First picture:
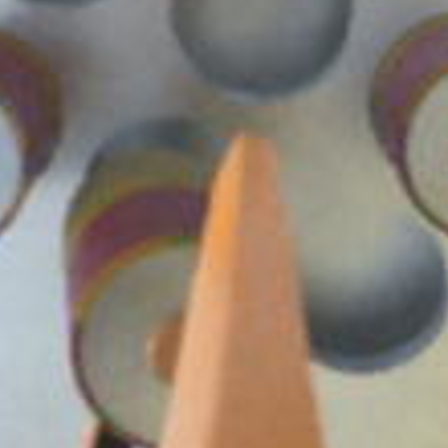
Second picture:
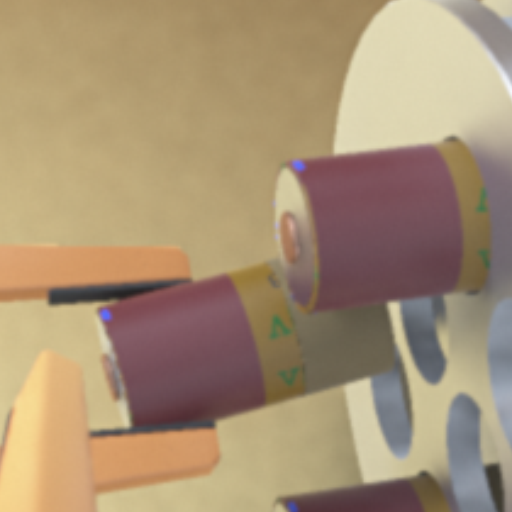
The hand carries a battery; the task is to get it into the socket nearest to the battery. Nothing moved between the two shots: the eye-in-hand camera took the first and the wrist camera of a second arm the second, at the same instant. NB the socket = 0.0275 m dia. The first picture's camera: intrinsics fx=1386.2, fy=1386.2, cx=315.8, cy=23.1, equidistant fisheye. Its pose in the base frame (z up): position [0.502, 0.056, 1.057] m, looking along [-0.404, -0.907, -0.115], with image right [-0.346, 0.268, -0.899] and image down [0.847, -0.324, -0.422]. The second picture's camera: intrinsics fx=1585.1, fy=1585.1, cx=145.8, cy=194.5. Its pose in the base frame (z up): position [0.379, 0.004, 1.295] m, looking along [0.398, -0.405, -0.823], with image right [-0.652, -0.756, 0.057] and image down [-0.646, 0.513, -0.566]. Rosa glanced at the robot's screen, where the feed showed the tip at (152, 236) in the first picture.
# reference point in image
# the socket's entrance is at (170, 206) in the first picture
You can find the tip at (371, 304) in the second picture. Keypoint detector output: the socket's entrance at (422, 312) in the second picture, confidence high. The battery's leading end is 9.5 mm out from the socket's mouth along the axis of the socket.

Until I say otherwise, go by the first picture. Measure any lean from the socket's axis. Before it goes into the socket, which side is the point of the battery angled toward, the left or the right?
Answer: It's angled toward the left.
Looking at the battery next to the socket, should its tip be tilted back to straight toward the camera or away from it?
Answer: Its tip should be tilted back toward the camera.
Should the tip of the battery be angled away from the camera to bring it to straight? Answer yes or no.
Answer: no
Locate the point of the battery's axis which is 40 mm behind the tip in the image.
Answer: (179, 321)
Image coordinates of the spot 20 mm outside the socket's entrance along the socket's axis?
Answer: (163, 246)
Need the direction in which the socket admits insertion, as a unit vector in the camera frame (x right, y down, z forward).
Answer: [-0.06, -0.14, 0.99]
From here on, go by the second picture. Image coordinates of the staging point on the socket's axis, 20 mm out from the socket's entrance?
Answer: (319, 326)
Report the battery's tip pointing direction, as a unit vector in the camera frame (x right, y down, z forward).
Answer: [0.96, -0.26, 0.12]
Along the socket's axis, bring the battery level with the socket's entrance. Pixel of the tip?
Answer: (419, 297)
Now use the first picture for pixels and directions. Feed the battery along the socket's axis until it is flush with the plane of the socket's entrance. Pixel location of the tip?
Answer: (156, 217)
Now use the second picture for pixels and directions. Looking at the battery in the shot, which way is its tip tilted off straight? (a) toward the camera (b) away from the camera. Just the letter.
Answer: a
